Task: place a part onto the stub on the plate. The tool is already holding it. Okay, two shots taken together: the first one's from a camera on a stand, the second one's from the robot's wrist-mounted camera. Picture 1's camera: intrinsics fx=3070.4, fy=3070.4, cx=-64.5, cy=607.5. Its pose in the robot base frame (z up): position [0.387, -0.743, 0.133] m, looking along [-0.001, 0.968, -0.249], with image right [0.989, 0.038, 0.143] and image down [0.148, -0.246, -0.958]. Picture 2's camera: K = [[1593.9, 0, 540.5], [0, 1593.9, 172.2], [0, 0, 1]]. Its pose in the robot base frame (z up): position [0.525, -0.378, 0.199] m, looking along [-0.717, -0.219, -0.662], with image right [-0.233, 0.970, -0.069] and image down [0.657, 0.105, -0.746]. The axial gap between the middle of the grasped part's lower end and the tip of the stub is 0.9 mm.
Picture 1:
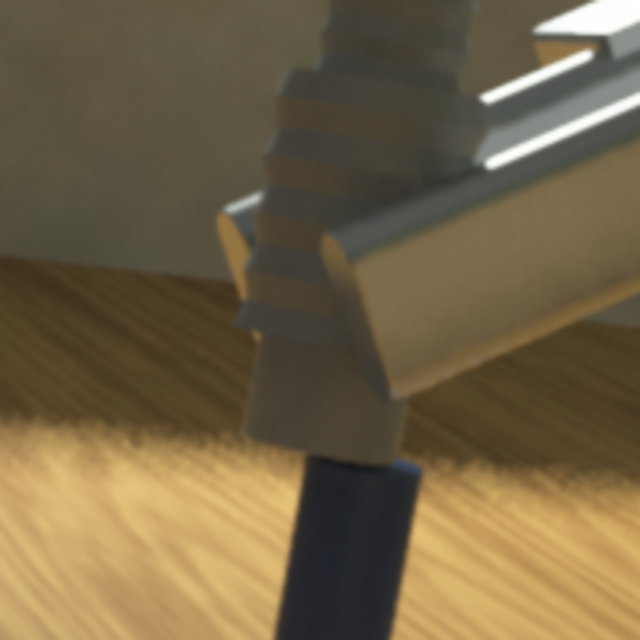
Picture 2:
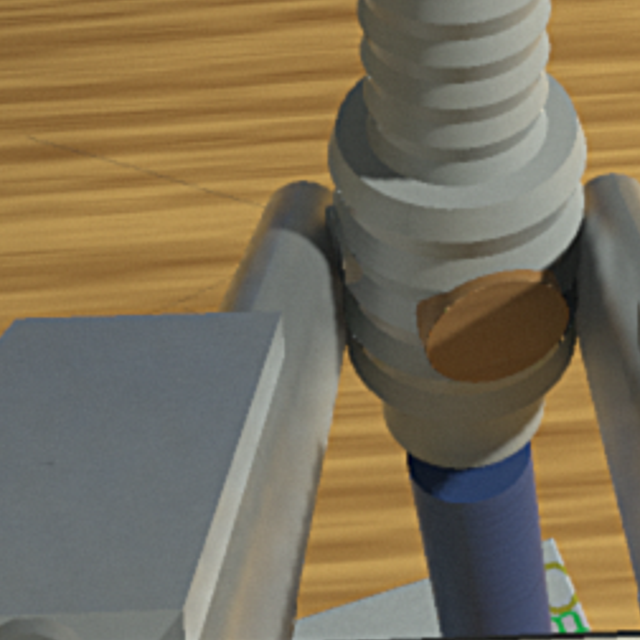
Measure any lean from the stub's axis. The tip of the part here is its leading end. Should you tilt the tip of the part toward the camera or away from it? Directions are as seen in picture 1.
away
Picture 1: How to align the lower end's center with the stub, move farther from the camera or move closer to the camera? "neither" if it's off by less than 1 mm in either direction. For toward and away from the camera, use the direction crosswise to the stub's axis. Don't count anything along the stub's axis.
farther
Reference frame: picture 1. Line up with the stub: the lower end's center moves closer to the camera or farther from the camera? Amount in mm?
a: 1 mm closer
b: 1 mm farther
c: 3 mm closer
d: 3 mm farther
d
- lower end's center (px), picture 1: (318, 449)
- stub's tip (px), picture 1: (364, 461)
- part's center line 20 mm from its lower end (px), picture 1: (353, 263)
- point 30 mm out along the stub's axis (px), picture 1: (415, 184)
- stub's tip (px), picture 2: (468, 451)
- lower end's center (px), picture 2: (463, 403)
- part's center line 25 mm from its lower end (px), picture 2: (459, 235)
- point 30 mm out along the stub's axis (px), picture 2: (434, 238)
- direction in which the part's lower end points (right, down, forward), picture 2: [-0.02, 0.72, 0.69]
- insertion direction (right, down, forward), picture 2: [0.07, 0.75, 0.66]
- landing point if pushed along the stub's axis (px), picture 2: (464, 408)
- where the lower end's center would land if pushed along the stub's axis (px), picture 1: (317, 457)
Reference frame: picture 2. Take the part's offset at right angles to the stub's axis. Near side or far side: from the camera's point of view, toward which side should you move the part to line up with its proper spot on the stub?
Near side
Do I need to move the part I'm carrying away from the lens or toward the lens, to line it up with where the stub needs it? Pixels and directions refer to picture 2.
I need to move it toward the lens.
